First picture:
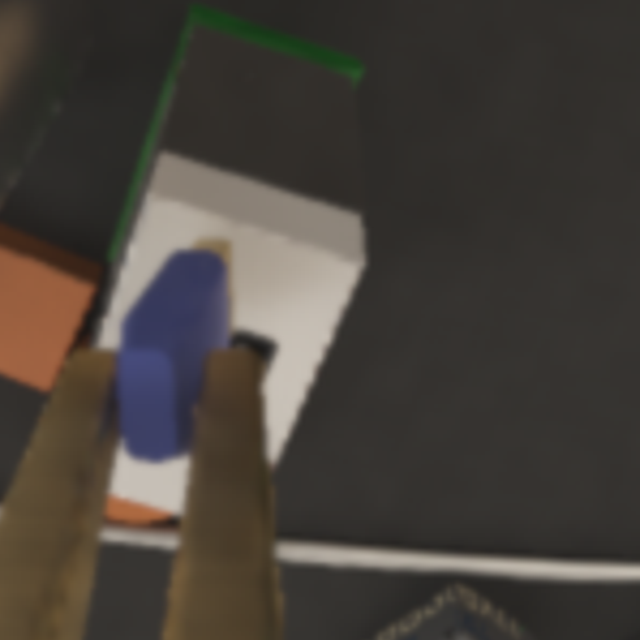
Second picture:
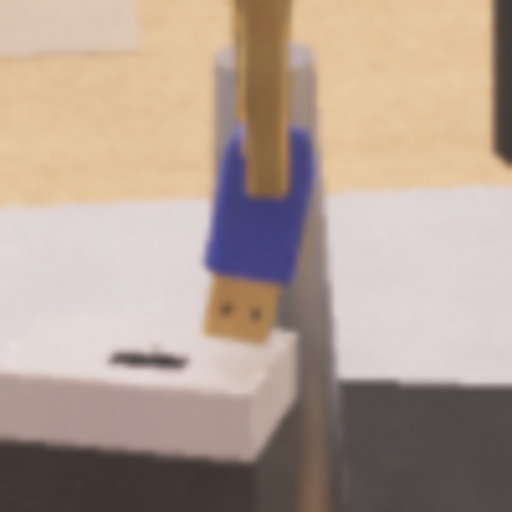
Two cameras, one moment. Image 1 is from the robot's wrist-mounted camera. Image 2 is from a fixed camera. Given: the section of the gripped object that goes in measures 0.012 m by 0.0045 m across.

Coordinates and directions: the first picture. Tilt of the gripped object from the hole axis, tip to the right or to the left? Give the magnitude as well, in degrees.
right, 7°
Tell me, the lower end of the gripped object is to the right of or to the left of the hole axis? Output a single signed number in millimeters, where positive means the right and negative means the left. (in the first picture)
-4.2
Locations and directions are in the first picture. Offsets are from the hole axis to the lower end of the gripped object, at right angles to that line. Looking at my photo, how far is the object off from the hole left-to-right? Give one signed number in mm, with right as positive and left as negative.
-4.2 mm
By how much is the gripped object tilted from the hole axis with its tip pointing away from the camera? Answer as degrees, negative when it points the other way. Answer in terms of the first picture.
12
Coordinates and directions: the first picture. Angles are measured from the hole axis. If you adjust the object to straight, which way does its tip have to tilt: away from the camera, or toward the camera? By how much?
Toward the camera, 12 degrees
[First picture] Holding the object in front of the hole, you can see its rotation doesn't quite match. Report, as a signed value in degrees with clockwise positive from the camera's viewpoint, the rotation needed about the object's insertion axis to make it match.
+21 degrees
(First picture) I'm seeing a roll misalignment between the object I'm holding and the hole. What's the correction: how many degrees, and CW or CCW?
21° CW
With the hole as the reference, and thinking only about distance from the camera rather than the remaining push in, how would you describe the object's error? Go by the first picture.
Closer to the camera than the target
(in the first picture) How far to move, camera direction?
15.1 mm away from the camera.
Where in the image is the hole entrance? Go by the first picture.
(237, 376)
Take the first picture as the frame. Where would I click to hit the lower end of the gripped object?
(215, 285)
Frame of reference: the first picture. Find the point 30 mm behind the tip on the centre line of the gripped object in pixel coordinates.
(166, 372)
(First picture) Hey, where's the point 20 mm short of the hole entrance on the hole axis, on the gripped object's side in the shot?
(229, 471)
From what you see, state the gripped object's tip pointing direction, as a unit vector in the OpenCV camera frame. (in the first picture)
[0.09, -0.19, 0.98]
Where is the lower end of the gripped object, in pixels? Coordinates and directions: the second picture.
(233, 338)
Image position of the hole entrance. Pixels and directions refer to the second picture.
(148, 360)
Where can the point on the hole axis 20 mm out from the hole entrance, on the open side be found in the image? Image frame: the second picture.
(144, 256)
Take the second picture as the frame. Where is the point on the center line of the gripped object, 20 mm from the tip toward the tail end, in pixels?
(255, 231)
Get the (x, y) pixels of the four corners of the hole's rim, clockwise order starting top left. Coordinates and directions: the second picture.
(119, 352), (185, 358), (177, 369), (110, 363)
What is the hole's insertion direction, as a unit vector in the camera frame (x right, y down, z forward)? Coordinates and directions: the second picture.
[0.04, 0.89, 0.45]
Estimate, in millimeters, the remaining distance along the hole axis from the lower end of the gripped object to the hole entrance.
2.5 mm
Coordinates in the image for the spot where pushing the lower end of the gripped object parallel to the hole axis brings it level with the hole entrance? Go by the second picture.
(234, 351)
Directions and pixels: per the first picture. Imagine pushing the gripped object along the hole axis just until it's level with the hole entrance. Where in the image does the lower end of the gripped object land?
(216, 275)
